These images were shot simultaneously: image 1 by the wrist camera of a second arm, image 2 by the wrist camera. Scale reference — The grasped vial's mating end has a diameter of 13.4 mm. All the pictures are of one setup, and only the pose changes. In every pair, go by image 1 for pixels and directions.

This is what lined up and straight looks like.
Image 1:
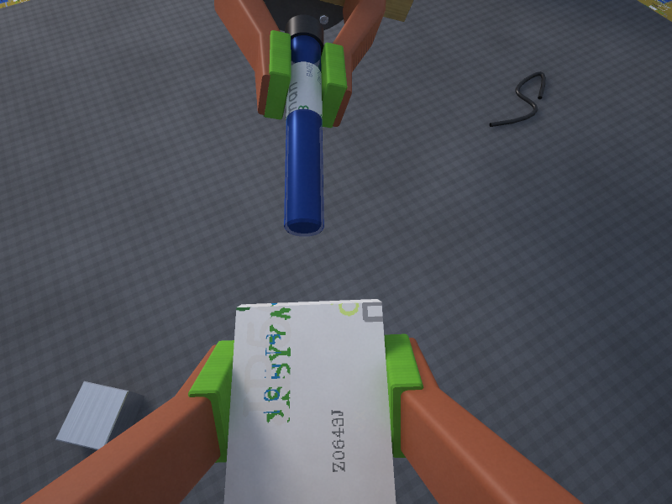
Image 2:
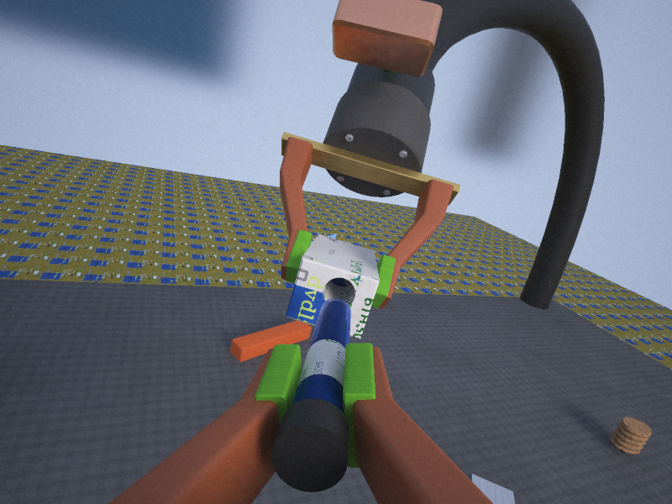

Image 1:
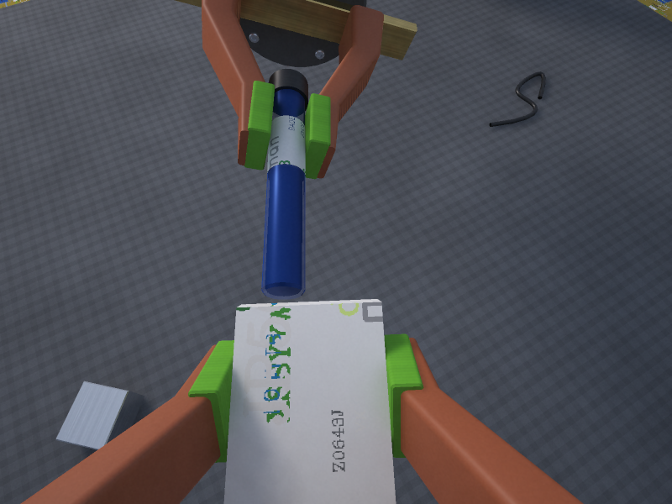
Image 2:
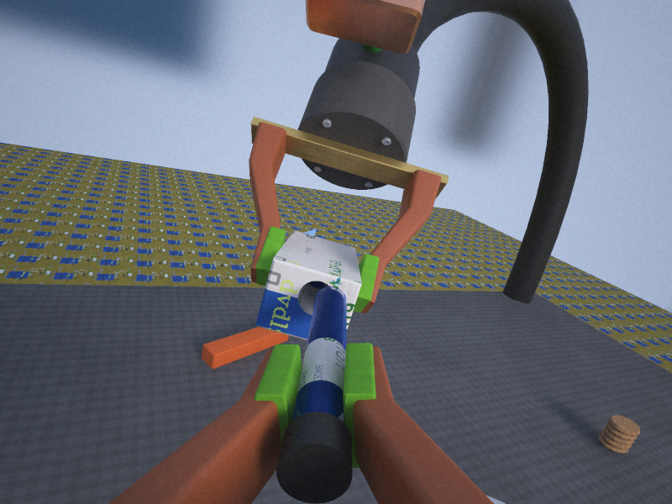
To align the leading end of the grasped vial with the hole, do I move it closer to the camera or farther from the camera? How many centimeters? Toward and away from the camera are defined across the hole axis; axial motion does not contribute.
Farther, 0.19 cm
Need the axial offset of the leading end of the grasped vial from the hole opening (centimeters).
0.48 cm

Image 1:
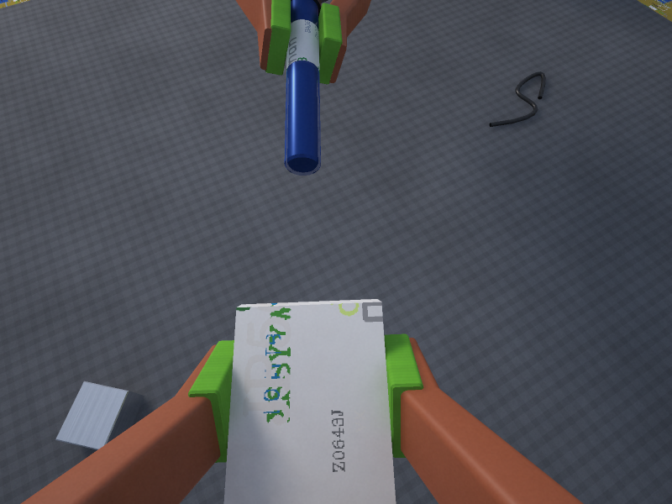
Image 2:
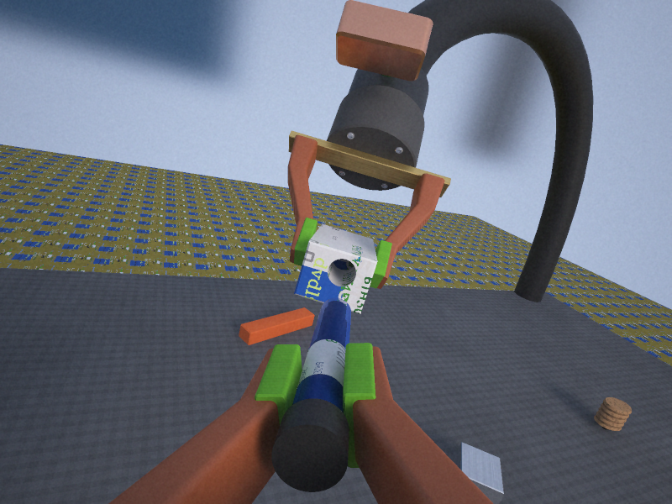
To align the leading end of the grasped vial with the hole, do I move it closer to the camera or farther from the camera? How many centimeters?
Closer, 0.38 cm
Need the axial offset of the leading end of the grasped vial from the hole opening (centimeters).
5.39 cm

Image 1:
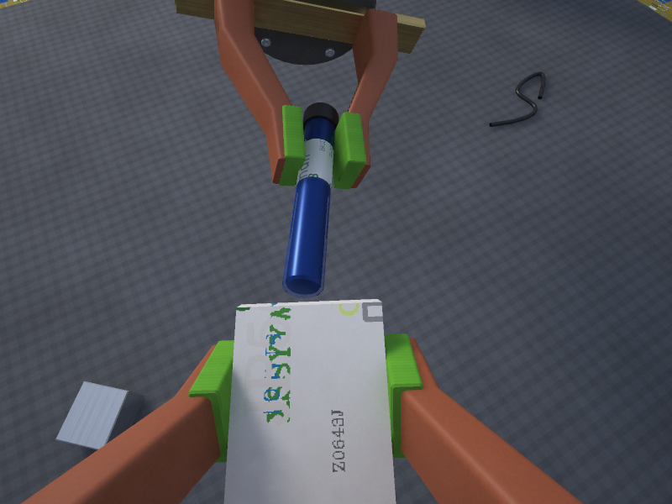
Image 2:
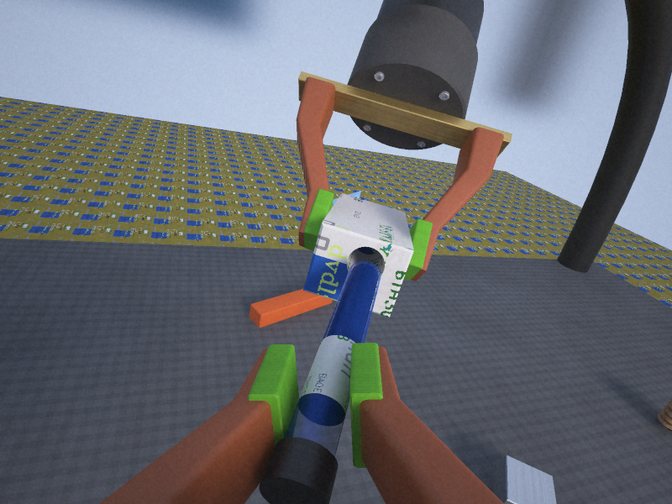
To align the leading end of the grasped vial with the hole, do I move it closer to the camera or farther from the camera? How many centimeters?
Closer, 0.11 cm
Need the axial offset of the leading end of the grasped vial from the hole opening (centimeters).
0.71 cm

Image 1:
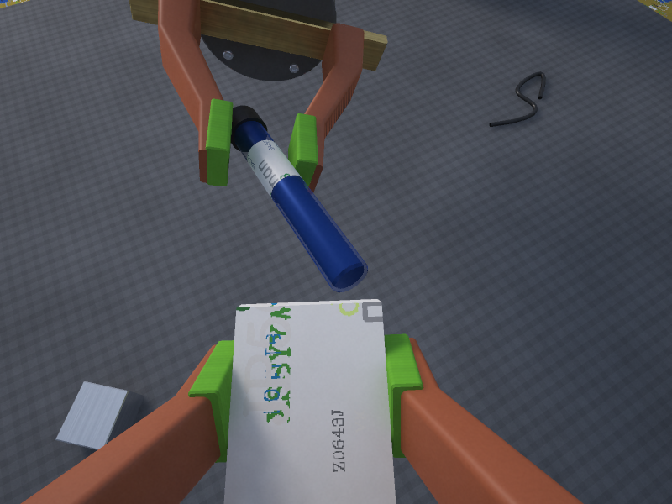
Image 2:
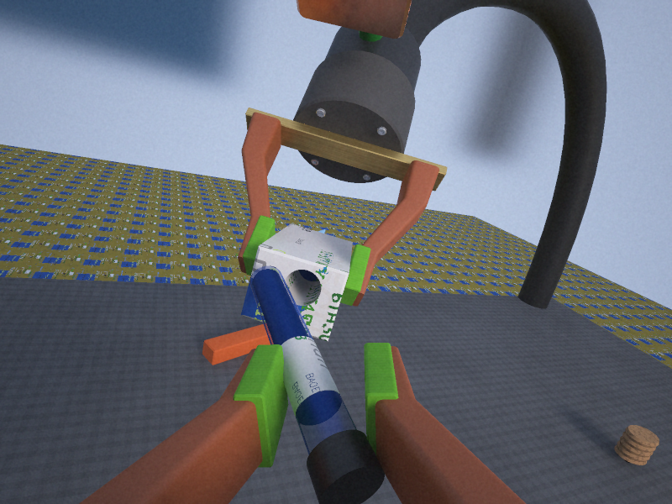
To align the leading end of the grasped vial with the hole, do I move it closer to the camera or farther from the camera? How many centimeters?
Farther, 0.30 cm
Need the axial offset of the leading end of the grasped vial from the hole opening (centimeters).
0.85 cm
